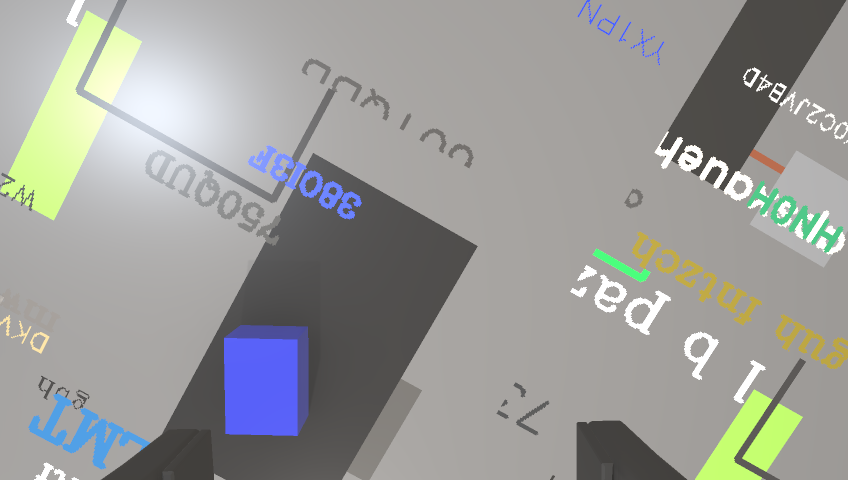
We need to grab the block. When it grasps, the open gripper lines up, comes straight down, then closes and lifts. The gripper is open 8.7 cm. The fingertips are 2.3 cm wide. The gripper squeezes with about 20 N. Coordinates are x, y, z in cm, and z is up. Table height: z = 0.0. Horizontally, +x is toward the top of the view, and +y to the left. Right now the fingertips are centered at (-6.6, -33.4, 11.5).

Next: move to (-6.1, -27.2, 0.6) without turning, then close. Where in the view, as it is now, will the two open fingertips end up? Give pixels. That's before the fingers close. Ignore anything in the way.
(169, 329) and (367, 325)

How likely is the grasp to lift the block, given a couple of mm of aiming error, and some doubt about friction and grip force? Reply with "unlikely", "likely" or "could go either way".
likely

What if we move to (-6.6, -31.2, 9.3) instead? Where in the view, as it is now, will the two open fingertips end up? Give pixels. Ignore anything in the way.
(168, 432) and (477, 426)

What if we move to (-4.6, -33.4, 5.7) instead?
(278, 327) and (532, 321)
